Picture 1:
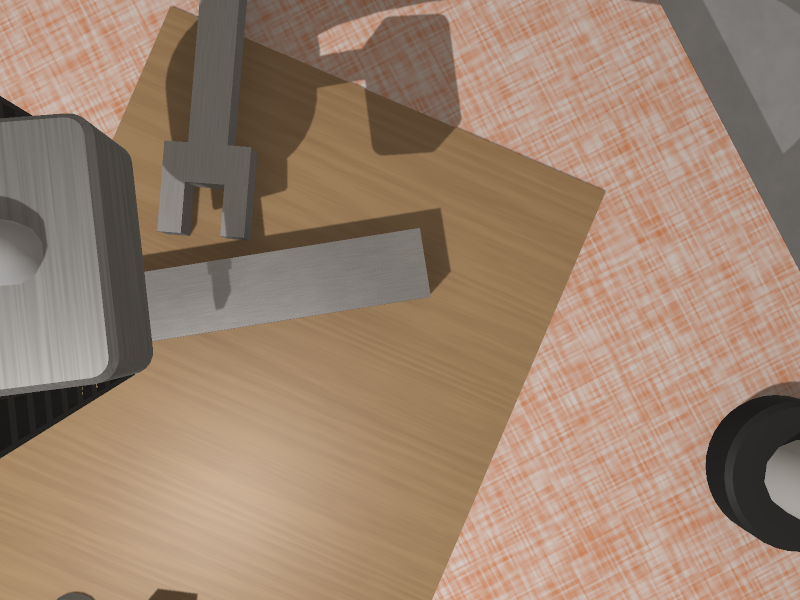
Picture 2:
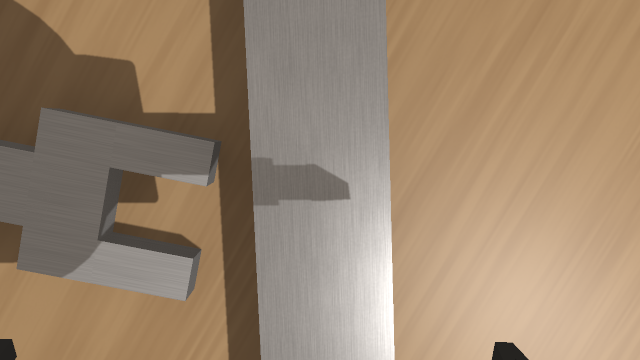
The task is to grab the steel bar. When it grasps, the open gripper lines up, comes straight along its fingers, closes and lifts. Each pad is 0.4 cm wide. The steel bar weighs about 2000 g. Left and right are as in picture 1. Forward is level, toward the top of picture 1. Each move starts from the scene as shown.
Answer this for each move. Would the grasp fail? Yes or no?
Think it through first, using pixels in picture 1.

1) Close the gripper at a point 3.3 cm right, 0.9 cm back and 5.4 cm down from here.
Open fingertips: (222, 212) and (239, 371)
Their height above the table: 3.6 cm
Way in: clear.
Between the pads: nothing. They close 0.4 cm short of it.
Answer: Yes

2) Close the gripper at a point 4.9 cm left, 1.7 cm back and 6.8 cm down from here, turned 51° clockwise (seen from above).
Open fingertips: (43, 360) and (152, 251)
Their height above the table: 2.2 cm
Way in: clear.
The fingers overlap it by 1.1 cm from their tips.
They meet a corner or a slope.
That's too steep for friction to hold.
Answer: Yes
